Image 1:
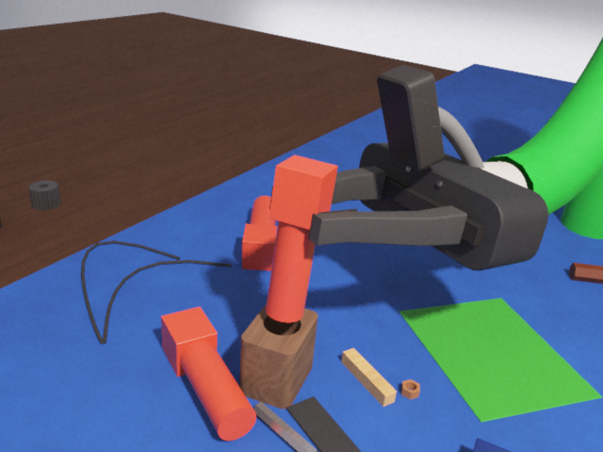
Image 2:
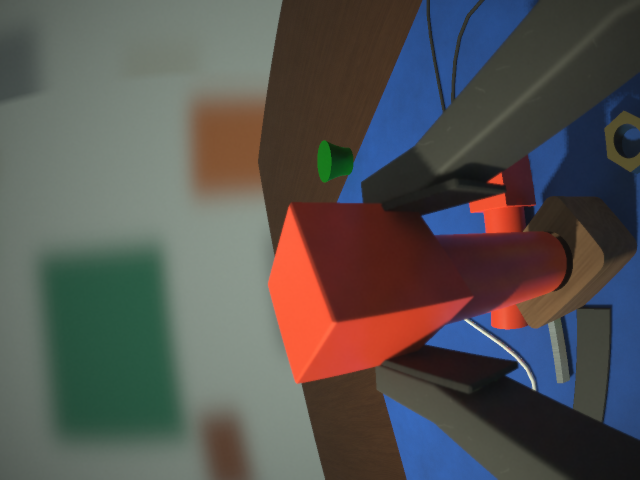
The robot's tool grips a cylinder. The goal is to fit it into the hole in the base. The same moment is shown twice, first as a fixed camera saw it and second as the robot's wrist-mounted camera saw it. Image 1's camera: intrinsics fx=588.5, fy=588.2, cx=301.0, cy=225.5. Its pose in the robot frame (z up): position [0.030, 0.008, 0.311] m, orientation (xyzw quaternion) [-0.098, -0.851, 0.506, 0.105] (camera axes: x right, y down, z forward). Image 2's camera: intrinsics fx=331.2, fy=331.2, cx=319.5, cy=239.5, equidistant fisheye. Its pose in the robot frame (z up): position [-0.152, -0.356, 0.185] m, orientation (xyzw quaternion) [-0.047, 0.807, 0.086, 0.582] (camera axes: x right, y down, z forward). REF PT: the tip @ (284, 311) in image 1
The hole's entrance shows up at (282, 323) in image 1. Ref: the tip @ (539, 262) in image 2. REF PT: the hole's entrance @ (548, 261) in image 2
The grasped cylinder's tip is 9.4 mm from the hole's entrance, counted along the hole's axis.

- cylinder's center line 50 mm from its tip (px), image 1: (294, 249)
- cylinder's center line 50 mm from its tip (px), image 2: (469, 275)
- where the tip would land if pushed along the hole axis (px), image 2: (550, 260)
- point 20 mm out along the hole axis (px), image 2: (523, 267)
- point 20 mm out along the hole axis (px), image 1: (284, 300)
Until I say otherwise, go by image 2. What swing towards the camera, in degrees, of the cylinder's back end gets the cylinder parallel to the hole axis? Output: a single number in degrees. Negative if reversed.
-6
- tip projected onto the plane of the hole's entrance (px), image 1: (283, 322)
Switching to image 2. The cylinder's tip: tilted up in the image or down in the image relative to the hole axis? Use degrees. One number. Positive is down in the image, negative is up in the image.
1
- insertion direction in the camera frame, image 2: [0.95, -0.08, 0.31]
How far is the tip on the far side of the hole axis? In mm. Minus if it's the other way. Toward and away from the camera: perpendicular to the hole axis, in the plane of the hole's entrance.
-1
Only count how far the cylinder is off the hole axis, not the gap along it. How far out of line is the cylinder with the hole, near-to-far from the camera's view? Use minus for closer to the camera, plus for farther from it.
-1 mm
